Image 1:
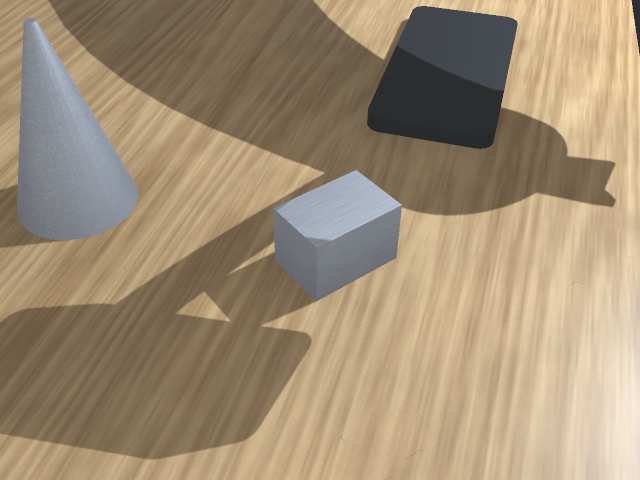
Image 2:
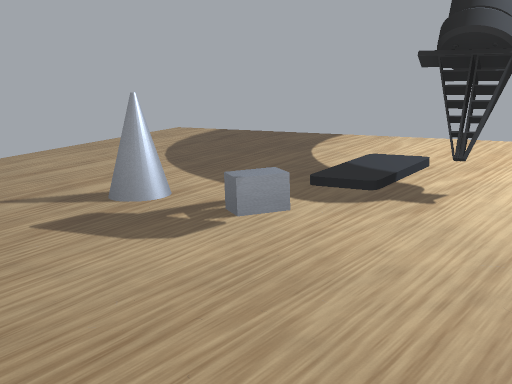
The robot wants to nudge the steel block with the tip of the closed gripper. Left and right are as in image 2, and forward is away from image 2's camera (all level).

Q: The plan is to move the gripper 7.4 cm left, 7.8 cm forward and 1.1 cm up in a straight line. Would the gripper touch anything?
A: No.
